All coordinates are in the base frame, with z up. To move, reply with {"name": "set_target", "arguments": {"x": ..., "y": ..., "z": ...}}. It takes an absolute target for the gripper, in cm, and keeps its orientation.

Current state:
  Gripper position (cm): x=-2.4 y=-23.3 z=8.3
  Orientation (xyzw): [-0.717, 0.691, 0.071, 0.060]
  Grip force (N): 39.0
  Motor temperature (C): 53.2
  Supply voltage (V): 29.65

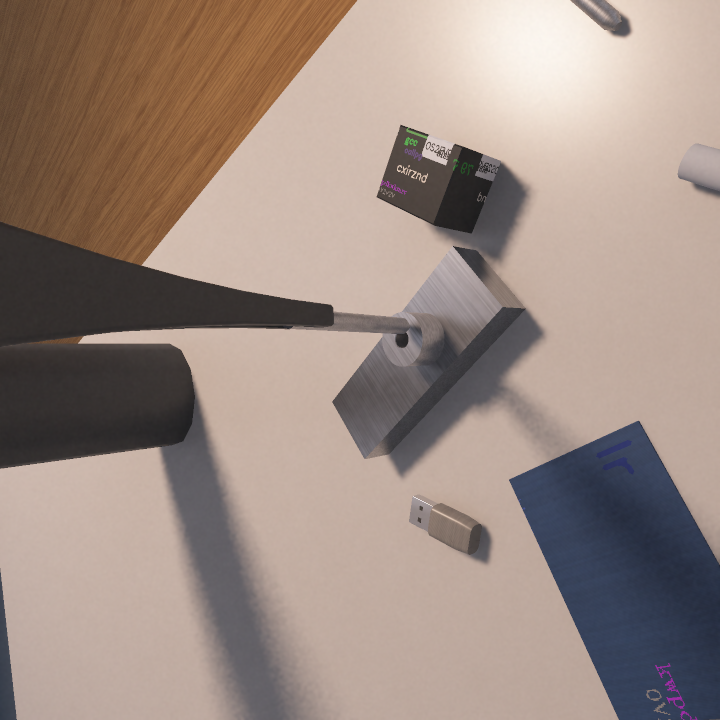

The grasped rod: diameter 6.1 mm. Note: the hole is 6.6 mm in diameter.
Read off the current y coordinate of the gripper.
-23.3 cm
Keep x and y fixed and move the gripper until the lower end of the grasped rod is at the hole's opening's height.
{"name": "set_target", "arguments": {"x": -2.4, "y": -23.3, "z": 8.1}}
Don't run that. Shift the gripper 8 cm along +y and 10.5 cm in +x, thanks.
{"name": "set_target", "arguments": {"x": 8.1, "y": -15.3, "z": 8.3}}
